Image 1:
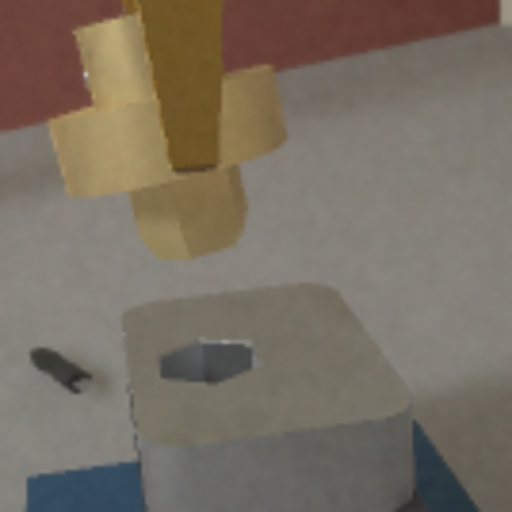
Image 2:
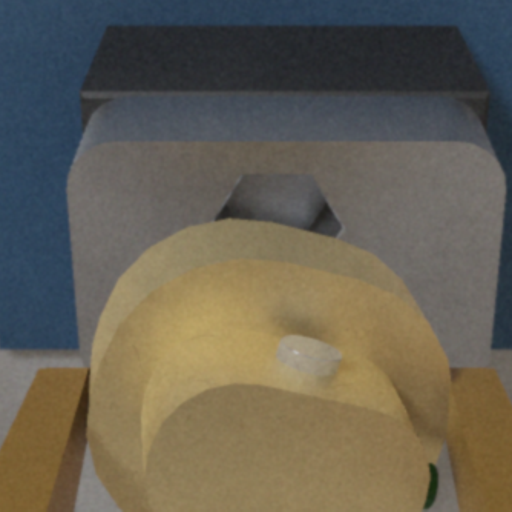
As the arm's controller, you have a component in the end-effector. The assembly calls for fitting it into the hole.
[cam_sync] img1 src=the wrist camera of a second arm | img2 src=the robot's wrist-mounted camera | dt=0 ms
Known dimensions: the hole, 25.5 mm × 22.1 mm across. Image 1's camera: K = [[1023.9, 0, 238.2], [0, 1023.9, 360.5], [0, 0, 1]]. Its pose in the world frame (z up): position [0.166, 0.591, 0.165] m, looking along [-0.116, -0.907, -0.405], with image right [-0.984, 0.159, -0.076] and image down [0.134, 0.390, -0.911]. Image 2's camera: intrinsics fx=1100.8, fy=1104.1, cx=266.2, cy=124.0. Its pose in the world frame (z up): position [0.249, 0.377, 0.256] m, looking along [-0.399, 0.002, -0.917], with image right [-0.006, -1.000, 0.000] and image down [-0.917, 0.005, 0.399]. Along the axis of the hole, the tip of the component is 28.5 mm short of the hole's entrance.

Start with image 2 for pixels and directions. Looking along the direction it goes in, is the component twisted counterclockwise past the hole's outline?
No.
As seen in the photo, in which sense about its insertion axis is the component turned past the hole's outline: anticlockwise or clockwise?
clockwise
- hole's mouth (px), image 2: x=276, y=228
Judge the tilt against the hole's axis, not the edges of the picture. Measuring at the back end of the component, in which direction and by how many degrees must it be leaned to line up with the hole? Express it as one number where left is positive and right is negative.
+7°
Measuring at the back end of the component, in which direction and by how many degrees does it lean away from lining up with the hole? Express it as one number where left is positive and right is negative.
-7°
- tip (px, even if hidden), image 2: x=246, y=313
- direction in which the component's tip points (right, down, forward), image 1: [0.23, 0.93, 0.30]
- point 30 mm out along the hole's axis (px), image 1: x=195, y=234
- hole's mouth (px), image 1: x=208, y=360
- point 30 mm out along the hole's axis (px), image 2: x=277, y=316
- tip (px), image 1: x=201, y=248
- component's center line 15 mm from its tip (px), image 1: x=184, y=179
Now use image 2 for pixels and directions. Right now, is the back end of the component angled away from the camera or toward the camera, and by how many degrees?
Toward the camera, 8 degrees
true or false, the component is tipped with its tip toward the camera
false
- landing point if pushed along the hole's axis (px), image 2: x=249, y=230
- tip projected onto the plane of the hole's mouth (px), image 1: x=212, y=369
